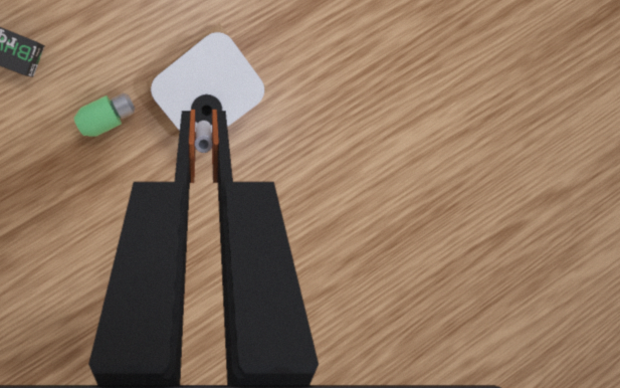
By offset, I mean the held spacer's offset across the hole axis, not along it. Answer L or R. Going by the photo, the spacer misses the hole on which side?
L
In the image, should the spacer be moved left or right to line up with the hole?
Right
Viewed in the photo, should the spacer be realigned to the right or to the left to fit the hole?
Right
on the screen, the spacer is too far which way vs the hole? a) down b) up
b
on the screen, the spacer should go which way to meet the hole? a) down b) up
a
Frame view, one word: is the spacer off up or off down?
up
